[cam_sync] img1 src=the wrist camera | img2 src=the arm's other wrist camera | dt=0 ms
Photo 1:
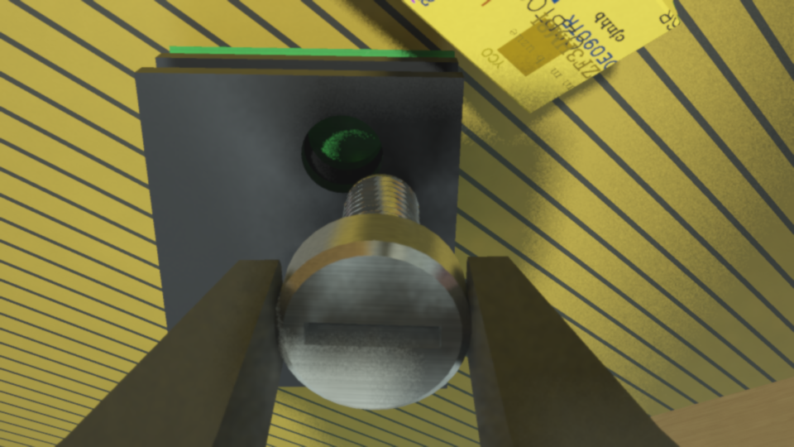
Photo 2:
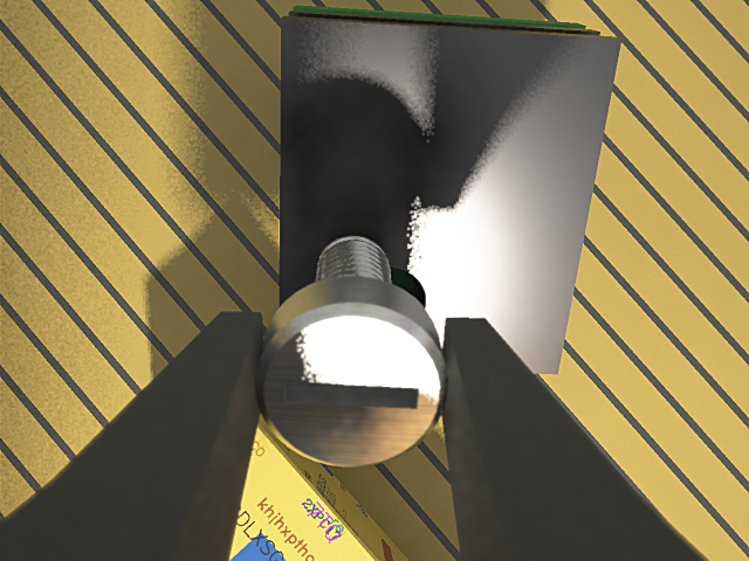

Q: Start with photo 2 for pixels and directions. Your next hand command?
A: Move the held screw 7.8 mm right and 10.5 mm farther from the camera. Then push it straight in.
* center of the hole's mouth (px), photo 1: (342, 155)
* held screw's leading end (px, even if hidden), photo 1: (381, 207)
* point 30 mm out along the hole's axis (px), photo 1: (331, 211)
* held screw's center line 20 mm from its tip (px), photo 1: (378, 249)
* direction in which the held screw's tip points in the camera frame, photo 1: [0.01, -0.41, 0.91]
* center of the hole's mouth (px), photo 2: (388, 302)
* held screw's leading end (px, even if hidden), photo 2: (353, 268)
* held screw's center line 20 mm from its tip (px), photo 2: (352, 309)
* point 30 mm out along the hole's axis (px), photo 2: (392, 371)
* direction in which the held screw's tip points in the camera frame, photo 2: [-0.02, -0.41, 0.91]
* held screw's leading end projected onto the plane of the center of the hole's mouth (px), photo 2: (353, 260)
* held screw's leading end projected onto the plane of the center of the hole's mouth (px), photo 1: (381, 199)
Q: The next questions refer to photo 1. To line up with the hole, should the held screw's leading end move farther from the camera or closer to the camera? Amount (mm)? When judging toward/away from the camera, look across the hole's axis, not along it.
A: 9.1 mm closer
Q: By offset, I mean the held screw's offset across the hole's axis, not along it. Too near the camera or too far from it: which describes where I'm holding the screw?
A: Too far from it.
